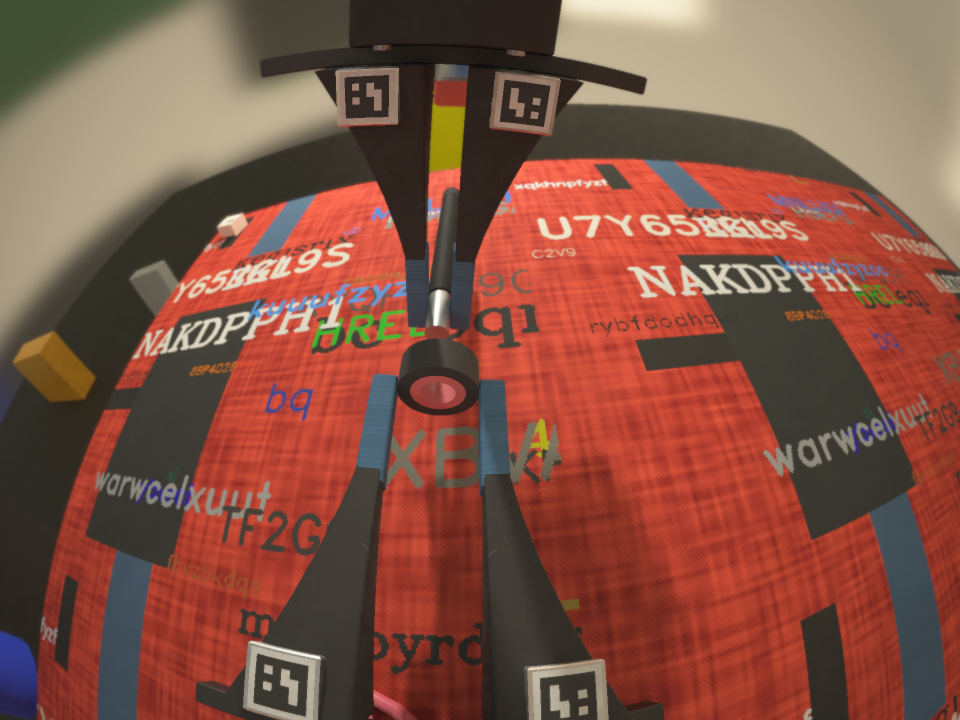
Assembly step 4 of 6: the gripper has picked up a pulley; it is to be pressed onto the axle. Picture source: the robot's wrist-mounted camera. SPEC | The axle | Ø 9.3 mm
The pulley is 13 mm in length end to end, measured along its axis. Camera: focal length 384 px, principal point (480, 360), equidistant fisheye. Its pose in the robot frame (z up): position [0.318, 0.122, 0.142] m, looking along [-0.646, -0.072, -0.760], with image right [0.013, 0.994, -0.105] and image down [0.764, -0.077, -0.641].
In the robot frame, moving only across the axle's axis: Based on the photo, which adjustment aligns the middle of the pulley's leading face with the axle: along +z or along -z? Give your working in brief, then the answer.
Move right ≈ -2.2 mm, along [0.00, 0.97, -0.24]
Move to the far side ≈ 1.9 mm, along [0.02, -0.24, -0.97]
z: -2.2 × -0.24 + 1.9 × -0.97 = -1.3 mm
=> -z

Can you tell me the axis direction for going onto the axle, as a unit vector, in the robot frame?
[-1.00, 0.00, -0.02]

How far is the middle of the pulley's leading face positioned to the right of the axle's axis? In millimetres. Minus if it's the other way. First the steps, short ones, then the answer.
Leading end at (440, 363), axle at (436, 334)
Gap along the axis ≈ 16.0 mm
Pushed straight on, it lands at (442, 331)
Its miss has a component of 5.8 px right
Scale that way ≈ 2.67 px/mm
Offset = 5.8 / 2.67 = 2.2 mm
=> +2.2

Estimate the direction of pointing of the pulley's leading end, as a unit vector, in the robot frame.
[-1.00, 0.00, -0.02]

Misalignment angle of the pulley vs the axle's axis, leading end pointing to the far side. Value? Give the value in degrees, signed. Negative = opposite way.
0

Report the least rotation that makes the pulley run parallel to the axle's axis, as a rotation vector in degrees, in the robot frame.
[0, 0, 0]

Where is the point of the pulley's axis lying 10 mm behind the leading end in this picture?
(438, 386)

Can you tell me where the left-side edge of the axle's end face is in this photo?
(424, 333)

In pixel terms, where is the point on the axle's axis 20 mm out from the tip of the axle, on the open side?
(432, 375)

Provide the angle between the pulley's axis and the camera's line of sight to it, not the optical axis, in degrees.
50°

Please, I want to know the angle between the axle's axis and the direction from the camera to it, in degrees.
45°

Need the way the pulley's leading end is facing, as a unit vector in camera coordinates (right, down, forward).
[-0.01, -0.75, 0.66]

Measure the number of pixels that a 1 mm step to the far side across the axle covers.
1.9

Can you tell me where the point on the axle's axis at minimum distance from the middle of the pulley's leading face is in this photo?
(433, 366)
